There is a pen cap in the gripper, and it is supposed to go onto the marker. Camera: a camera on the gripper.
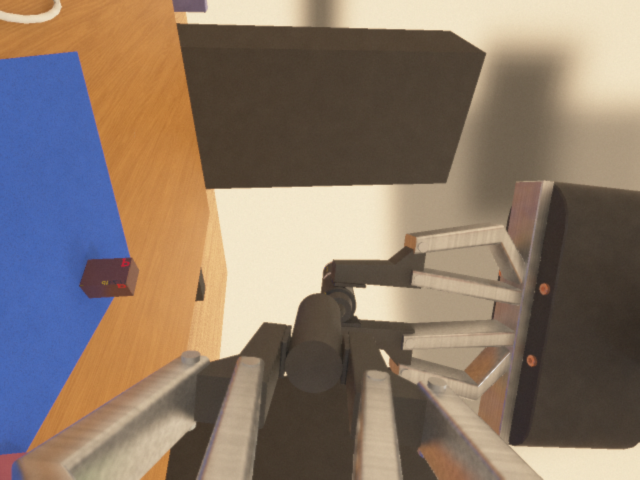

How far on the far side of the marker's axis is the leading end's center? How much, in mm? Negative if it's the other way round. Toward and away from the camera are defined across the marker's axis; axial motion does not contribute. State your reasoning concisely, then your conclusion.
Leading end at (318, 313), marker at (338, 314)
Gap along the axis ≈ 1.0 mm
Pushed straight on, it lands at (318, 312)
Its miss has a component of 1.1 px closer to the camera
Scale that way ≈ 2.31 px/mm
Offset = 1.1 / 2.31 = 0.5 mm
Answer: -0.5
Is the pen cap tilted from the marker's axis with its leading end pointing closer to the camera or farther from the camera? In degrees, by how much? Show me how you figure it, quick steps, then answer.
If it were straight, the pen cap would be seen about 18° from end-on
It's seen about 23° from end-on
Its tail end leans 23 - 18 = 5° farther from the camera, so its leading end points closer to the camera
Answer: 5 deg closer
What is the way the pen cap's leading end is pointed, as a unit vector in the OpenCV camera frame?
[0.04, -0.21, 0.98]
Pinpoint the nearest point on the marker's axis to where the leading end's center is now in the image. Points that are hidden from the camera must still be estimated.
(338, 314)
